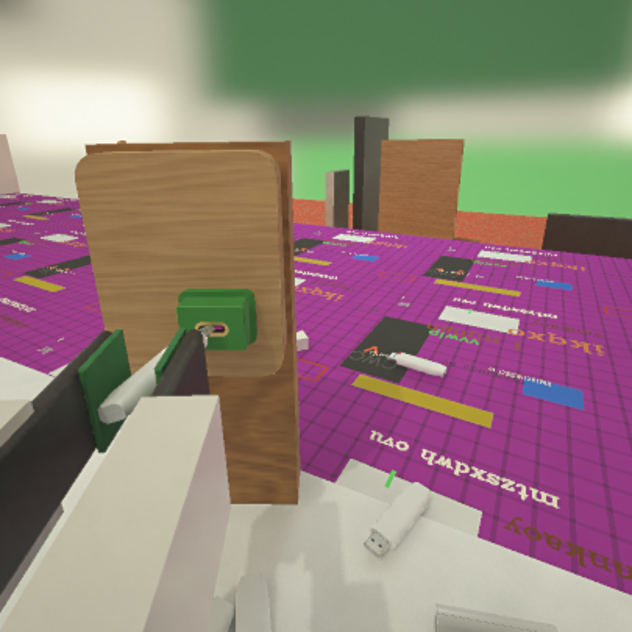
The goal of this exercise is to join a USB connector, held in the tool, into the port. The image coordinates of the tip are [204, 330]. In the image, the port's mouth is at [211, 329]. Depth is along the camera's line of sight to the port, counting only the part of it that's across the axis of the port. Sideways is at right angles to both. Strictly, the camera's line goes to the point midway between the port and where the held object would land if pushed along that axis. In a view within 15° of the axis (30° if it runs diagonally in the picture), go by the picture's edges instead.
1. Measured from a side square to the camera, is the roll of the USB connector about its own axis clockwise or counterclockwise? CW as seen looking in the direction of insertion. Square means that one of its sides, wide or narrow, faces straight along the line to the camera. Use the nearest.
clockwise
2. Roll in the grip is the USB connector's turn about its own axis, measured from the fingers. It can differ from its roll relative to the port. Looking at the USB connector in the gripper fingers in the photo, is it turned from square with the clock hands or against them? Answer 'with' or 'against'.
against
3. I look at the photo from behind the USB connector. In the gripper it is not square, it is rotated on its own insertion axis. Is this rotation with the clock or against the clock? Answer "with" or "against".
against
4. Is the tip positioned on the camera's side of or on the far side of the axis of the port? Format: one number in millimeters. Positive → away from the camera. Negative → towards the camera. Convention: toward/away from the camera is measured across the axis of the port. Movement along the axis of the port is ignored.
1.1
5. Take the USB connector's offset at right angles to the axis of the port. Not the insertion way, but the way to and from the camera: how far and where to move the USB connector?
1.1 mm closer to the camera
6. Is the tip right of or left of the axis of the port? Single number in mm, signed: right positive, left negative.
-1.7
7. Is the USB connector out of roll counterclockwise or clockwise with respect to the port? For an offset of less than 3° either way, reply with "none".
counterclockwise
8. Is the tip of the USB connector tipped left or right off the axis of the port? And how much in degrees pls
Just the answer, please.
12° right
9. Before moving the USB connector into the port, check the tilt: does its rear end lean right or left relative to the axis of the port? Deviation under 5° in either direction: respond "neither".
left
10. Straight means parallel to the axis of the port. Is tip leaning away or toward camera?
toward
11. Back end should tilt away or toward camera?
toward
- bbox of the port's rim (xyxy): [198, 325, 225, 333]
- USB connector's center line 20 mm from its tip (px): [166, 364]
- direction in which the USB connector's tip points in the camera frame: [0.29, -0.34, 0.89]
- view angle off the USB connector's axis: 43°
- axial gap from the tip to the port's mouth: 1.1 mm
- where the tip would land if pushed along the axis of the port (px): [205, 329]
